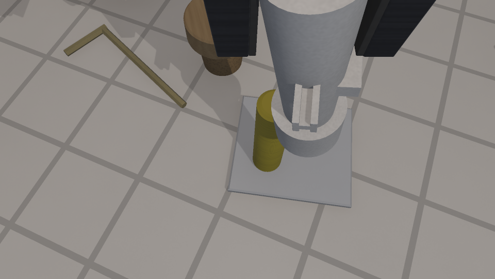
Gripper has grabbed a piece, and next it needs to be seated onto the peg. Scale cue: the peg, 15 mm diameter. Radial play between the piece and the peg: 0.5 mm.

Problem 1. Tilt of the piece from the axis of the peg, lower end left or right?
right
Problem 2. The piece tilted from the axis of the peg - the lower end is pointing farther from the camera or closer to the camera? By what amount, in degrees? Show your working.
Lower end at (307, 126)
50 mm back along its center line: (310, 52)
If it were straight, that would be at (343, 27)
The difference has a component of 27.6 px closer to the camera
At about 3.33 px/mm, that's 27.6 / 3.33 = 8.3 mm
Its back end leans asin(8.3 / 50) = 10° that way, so its lower end points farther from the camera
Answer: 10° farther
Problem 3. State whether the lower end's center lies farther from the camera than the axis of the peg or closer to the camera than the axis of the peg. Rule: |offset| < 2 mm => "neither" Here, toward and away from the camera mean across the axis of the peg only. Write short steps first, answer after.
Lower end at (307, 126), peg at (276, 102)
Gap along the axis ≈ 2.5 mm
Pushed straight on, it lands at (306, 129)
Its miss has a component of 18.7 px closer to the camera
Scale that way ≈ 2.31 px/mm
Offset = 18.7 / 2.31 = 8.1 mm
Answer: closer
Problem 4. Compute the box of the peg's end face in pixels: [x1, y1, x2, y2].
[261, 90, 290, 115]
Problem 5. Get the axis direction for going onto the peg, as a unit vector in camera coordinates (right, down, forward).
[0.00, 0.43, 0.90]
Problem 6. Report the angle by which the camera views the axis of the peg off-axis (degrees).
32
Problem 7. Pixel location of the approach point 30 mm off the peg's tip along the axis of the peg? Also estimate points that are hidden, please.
(284, 51)
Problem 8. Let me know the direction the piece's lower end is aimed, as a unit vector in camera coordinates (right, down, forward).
[0.16, 0.30, 0.94]
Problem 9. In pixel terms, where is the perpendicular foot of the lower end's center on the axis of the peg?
(276, 99)
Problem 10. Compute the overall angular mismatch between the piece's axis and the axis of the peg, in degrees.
12
